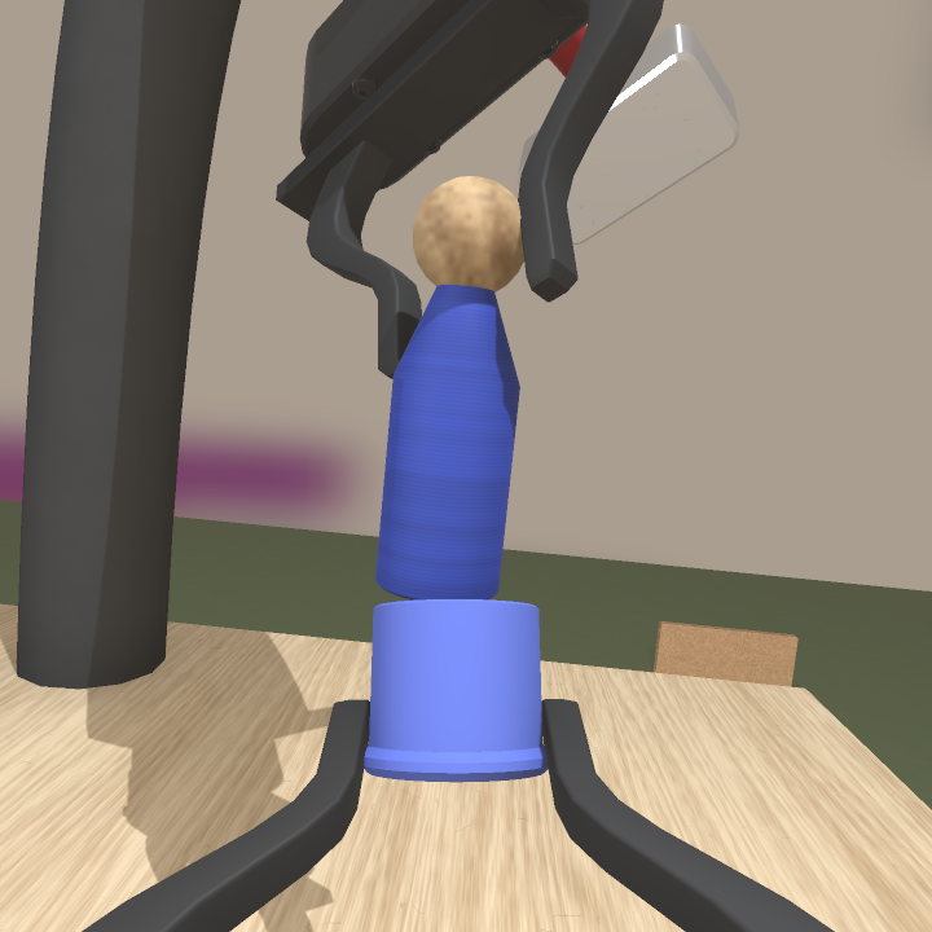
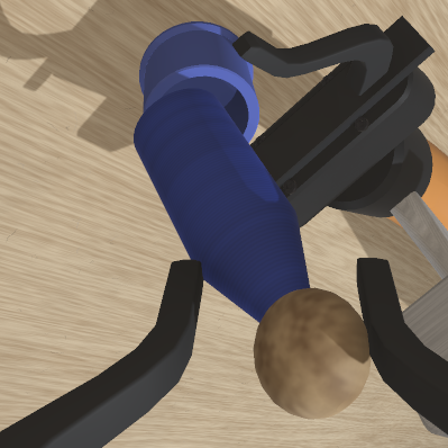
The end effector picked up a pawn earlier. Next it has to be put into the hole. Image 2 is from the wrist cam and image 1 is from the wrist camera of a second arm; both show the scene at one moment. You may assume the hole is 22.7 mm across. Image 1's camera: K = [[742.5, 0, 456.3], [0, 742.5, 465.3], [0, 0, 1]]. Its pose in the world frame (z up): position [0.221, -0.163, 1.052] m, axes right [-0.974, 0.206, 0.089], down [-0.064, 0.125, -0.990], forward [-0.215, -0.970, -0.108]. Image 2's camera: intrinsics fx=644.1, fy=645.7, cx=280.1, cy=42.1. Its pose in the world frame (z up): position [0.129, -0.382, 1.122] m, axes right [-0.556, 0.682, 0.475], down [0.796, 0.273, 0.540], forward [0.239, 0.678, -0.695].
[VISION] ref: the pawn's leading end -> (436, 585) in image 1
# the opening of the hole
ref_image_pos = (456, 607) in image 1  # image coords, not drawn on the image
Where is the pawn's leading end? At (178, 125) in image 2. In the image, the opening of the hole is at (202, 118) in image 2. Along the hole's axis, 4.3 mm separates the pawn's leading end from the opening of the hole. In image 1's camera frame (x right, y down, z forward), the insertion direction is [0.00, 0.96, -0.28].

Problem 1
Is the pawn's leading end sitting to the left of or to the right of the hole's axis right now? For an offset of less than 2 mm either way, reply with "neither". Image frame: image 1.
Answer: left
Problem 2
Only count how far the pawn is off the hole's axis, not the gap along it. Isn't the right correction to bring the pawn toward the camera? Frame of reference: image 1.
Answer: Yes
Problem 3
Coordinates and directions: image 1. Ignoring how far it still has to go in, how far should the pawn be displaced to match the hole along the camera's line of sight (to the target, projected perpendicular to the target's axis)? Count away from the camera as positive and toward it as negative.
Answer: -4.7 mm
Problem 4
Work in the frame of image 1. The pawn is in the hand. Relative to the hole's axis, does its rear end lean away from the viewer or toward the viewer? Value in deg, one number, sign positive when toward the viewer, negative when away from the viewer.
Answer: 23
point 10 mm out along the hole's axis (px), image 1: (456, 549)
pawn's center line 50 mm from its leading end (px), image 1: (464, 303)
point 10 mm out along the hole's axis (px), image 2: (204, 140)
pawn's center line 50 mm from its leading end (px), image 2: (281, 298)
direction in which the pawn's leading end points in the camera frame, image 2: [-0.48, -0.53, 0.70]
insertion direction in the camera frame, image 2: [-0.17, -0.39, 0.90]
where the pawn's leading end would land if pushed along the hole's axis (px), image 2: (178, 116)
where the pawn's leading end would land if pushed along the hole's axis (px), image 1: (436, 610)
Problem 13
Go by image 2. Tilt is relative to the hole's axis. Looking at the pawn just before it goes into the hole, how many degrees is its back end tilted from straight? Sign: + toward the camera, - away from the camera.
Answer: -14°
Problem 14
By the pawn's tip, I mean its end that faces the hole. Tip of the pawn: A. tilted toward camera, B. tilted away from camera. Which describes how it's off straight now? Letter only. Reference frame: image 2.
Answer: A
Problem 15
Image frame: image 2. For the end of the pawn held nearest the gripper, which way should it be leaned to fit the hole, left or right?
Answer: left
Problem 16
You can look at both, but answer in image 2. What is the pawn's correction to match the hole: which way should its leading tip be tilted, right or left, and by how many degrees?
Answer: Right, 19 degrees
